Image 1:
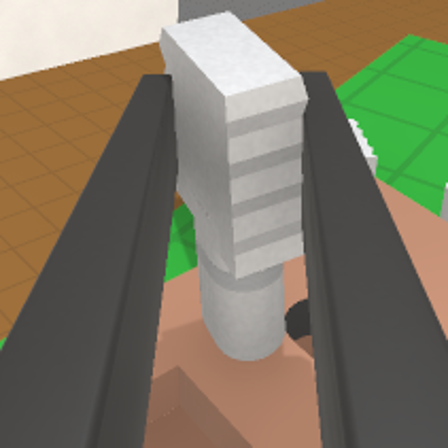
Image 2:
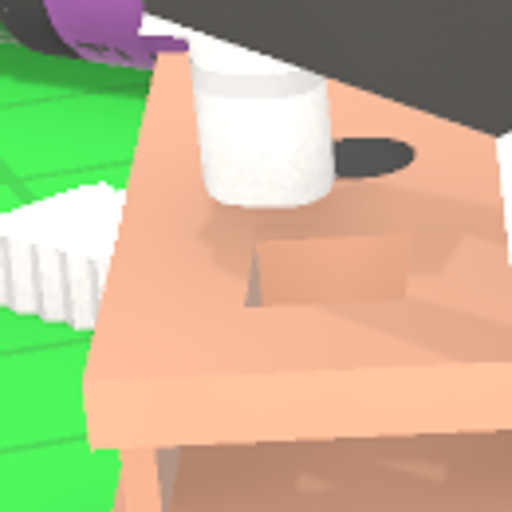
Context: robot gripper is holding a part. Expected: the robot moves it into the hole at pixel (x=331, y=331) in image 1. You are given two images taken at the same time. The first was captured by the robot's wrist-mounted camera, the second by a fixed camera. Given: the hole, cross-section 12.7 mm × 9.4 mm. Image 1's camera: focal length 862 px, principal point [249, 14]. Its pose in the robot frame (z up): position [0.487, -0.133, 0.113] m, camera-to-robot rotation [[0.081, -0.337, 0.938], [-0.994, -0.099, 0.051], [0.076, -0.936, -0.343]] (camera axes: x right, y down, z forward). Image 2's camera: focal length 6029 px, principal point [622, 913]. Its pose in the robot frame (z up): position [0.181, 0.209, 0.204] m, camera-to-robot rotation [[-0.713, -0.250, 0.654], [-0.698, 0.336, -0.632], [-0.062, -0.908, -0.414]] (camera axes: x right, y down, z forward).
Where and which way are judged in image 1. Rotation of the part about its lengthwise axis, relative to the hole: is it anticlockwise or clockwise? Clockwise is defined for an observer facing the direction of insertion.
clockwise
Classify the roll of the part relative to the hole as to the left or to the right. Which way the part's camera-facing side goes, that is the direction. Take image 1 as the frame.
left
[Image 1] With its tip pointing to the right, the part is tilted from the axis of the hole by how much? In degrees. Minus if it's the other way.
2
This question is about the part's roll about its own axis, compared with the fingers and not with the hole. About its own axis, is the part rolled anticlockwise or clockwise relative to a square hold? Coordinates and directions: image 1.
anticlockwise
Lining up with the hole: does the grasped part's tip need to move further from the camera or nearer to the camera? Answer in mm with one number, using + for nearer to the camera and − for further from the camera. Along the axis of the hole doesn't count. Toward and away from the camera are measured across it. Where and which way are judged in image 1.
-1.1
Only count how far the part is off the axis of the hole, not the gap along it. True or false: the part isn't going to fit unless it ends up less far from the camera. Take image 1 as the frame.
False
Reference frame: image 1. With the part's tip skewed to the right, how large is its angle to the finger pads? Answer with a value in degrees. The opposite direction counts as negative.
1
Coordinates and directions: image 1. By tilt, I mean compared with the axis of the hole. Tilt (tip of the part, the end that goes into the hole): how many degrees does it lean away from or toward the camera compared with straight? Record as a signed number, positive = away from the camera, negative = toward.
2°
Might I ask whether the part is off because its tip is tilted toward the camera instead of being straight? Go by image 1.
No
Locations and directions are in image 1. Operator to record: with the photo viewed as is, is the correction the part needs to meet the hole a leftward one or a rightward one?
Rightward
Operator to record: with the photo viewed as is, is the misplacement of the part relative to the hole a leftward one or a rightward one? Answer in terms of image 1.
Leftward
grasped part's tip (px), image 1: [243, 325]
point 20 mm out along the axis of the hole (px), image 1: [337, 194]
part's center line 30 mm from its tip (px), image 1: [231, 112]
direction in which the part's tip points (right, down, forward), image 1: [0.04, 0.90, 0.43]
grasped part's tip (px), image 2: [270, 186]
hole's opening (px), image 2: [346, 158]
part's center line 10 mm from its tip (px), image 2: [259, 84]
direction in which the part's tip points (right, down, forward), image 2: [0.07, 0.84, 0.54]
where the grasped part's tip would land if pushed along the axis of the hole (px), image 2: [272, 200]
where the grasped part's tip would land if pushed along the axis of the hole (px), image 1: [243, 334]
